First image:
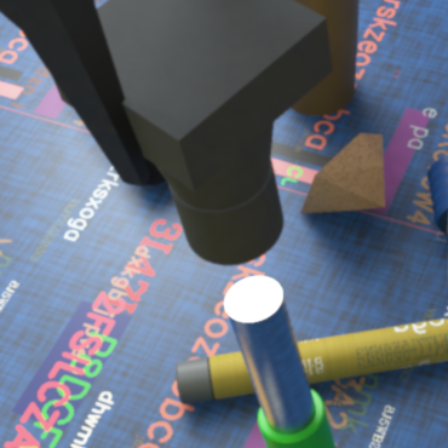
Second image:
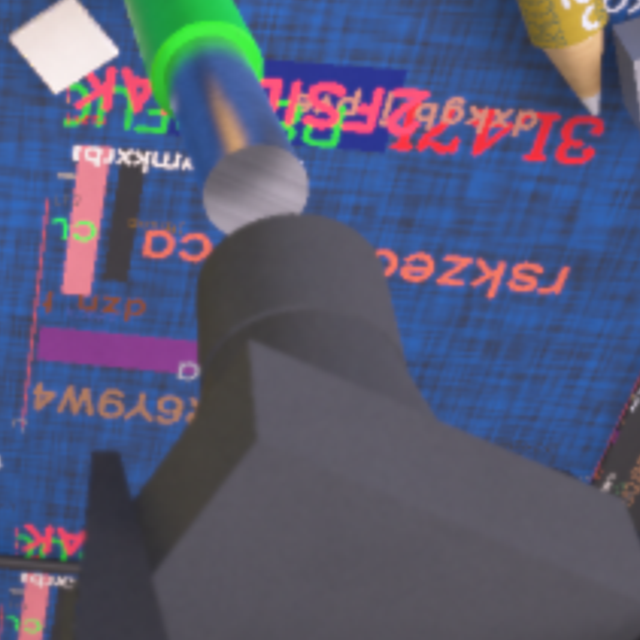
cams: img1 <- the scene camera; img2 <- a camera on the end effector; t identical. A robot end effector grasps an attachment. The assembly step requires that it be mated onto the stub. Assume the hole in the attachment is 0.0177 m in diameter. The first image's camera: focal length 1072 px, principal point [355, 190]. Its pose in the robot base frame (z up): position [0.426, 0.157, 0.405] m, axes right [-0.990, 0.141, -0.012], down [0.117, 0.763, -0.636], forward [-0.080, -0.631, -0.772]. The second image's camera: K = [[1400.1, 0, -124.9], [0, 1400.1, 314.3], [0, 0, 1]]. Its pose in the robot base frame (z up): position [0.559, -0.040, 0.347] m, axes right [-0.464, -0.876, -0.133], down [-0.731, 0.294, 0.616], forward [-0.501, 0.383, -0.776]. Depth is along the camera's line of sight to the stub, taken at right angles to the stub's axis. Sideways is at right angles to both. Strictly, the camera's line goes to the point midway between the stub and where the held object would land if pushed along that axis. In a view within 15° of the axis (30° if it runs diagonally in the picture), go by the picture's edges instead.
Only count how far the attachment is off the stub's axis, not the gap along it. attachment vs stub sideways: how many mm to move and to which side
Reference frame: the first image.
1.3 mm, left
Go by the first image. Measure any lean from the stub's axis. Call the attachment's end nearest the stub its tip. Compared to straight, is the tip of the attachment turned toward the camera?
No
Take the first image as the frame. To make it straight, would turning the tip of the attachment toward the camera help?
Yes
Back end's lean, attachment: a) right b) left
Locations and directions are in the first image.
a
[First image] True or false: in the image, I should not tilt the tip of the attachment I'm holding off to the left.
True
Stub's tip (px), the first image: [253, 298]
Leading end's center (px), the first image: [234, 225]
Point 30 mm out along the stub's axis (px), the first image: [229, 224]
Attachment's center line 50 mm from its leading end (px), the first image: [198, 91]
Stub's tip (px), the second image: [255, 192]
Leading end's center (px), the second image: [289, 290]
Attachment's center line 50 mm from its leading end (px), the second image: [322, 539]
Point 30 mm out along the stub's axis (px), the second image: [291, 279]
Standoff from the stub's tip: 30.1 mm
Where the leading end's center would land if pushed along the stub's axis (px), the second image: [253, 202]
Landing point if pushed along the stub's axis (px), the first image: [258, 300]
